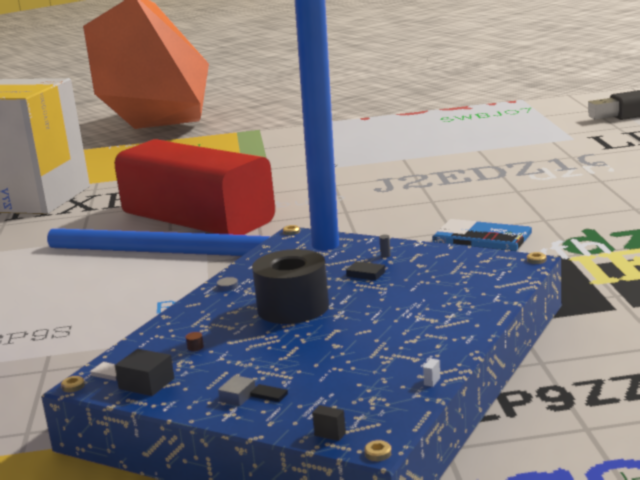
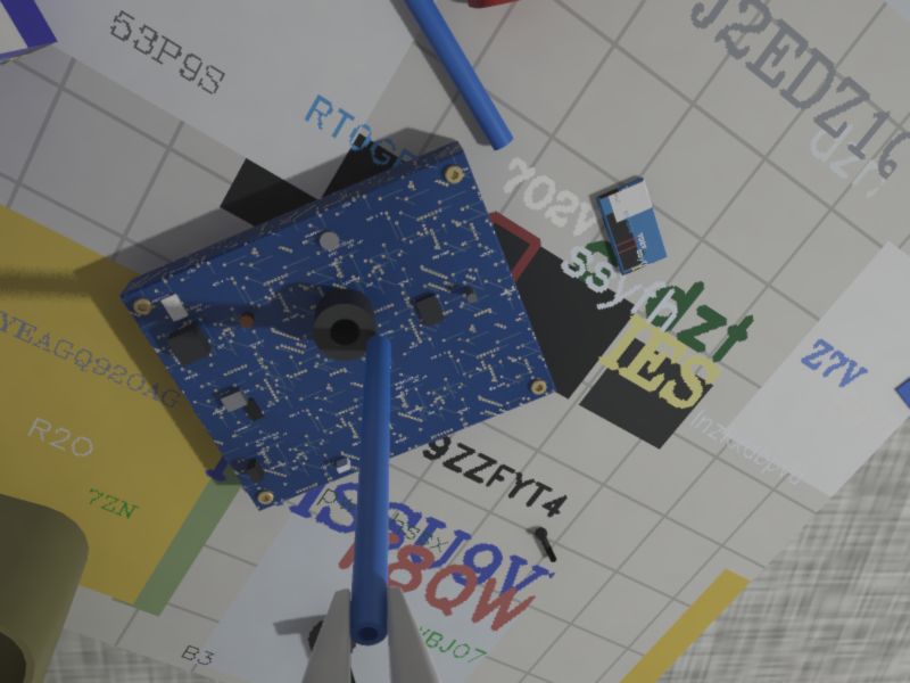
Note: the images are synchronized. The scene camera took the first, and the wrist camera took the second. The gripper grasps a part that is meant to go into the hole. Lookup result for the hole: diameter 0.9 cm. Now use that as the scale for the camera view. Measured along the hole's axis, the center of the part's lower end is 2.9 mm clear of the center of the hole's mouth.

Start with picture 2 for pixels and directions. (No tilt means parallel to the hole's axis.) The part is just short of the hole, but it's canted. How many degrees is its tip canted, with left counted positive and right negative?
-3°
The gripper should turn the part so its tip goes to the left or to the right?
So the tip goes to the left.
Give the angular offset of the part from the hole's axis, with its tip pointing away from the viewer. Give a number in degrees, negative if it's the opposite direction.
-6
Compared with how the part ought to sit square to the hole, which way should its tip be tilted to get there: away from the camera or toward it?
Away from the camera
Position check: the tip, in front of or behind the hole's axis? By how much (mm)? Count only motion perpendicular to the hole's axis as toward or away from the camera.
behind, 3.0 mm
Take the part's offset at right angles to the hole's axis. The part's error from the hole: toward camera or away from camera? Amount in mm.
Away from camera, 3.0 mm.
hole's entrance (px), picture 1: x=288, y=263
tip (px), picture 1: x=325, y=244
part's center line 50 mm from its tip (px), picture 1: x=313, y=64
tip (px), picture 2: x=378, y=345
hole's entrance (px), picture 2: x=344, y=332
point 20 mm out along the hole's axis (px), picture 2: x=343, y=361
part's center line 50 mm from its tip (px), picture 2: x=374, y=447
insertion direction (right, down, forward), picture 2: [-0.12, -0.42, 0.90]
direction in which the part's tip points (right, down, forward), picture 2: [-0.07, -0.52, 0.85]
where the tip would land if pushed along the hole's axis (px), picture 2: x=378, y=341
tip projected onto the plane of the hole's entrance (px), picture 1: x=326, y=254
